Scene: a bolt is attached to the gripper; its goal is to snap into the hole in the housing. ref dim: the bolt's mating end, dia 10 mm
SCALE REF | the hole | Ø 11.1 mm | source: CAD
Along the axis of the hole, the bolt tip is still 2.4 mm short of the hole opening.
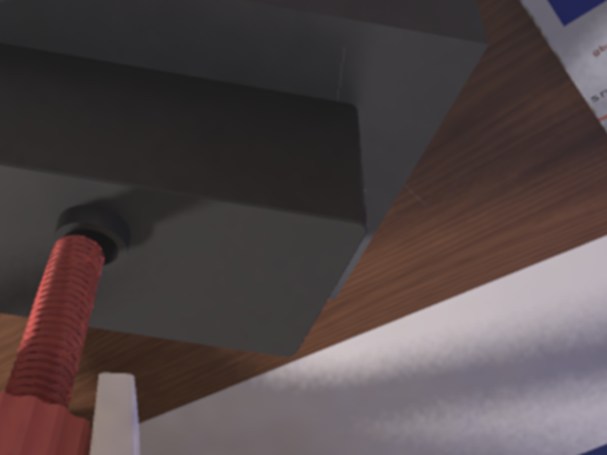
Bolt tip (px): (78, 254)
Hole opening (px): (90, 248)
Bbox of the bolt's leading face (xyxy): [53, 234, 103, 273]
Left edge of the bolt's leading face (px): (53, 247)
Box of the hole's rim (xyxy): [61, 228, 118, 265]
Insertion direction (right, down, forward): [0.10, -0.83, 0.54]
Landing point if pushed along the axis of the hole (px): (81, 244)
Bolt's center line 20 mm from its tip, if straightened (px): (56, 345)

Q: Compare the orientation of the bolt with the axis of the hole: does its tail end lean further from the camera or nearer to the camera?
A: Nearer

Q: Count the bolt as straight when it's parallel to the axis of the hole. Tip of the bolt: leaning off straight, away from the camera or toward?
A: Away

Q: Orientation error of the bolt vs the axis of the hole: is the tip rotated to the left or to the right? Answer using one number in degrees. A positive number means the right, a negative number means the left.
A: 2

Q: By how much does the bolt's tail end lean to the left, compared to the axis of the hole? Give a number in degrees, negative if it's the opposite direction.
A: 2
